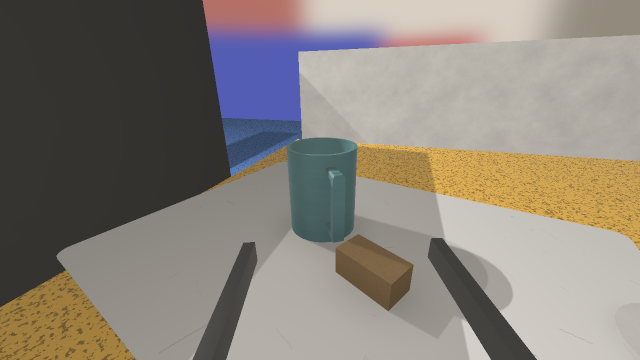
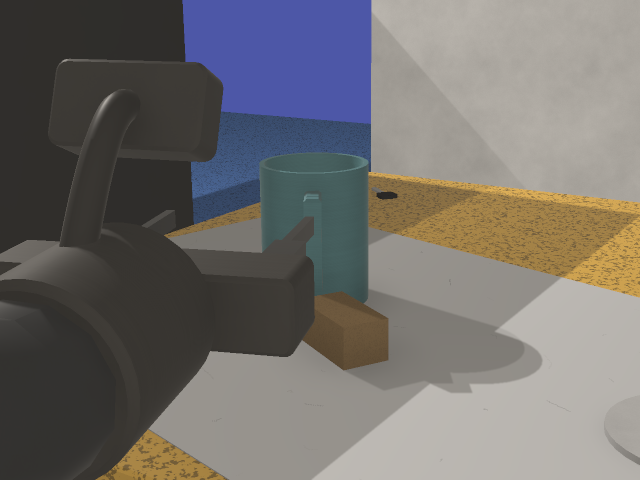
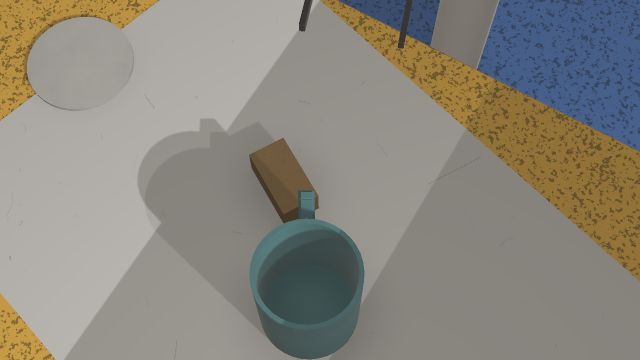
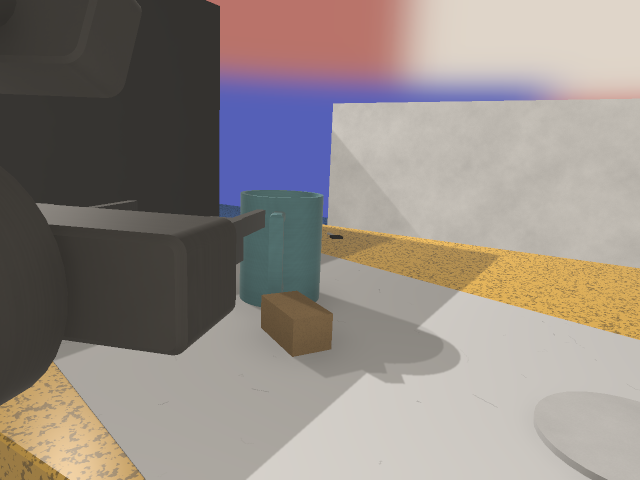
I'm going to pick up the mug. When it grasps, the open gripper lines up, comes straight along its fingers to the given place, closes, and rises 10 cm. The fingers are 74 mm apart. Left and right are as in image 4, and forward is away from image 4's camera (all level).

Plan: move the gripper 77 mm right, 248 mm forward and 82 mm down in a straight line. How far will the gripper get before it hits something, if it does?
About 166 mm
